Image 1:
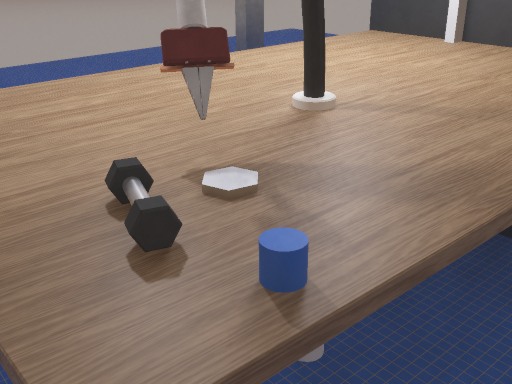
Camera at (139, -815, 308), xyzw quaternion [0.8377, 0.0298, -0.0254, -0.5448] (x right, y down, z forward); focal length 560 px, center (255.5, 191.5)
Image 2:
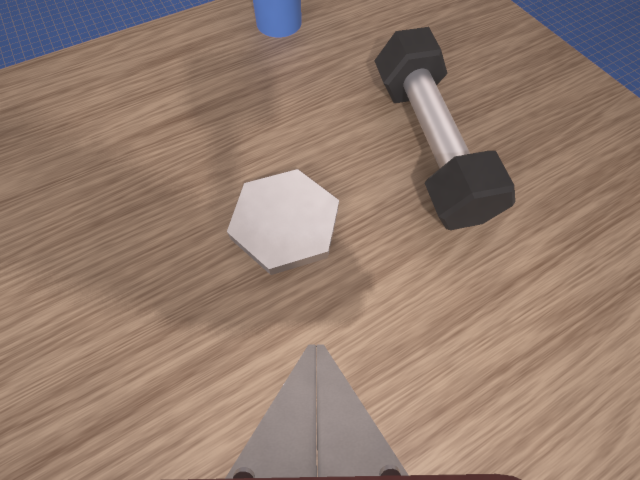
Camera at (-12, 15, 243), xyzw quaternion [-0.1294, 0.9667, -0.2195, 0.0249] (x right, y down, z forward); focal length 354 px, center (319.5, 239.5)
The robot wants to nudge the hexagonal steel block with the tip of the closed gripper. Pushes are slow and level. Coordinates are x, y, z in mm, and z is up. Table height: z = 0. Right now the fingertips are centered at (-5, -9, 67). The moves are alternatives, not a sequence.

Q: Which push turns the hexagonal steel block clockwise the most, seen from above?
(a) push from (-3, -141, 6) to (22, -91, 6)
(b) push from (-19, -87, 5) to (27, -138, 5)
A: (a)

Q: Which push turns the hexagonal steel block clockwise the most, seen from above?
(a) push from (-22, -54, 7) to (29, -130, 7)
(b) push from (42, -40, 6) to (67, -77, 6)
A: (b)

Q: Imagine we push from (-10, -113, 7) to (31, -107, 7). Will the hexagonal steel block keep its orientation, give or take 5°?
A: Yes.

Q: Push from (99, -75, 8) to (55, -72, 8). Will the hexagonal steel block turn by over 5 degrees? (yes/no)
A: yes

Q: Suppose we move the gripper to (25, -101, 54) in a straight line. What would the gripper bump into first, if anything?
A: Nothing

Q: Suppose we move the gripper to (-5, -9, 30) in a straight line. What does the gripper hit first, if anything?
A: Nothing

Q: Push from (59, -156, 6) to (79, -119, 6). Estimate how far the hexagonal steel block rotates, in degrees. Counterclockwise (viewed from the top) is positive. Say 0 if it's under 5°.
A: 19

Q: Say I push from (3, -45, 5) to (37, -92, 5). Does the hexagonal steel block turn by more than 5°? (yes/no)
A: no
